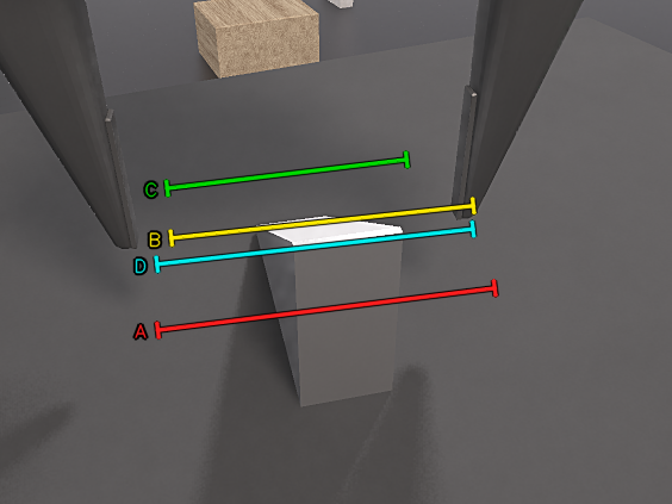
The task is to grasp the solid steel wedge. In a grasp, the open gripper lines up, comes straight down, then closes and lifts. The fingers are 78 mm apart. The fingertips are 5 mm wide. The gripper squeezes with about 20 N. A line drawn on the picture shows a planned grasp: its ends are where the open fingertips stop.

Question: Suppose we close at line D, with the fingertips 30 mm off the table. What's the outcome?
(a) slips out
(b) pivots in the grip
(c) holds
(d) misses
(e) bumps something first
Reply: c
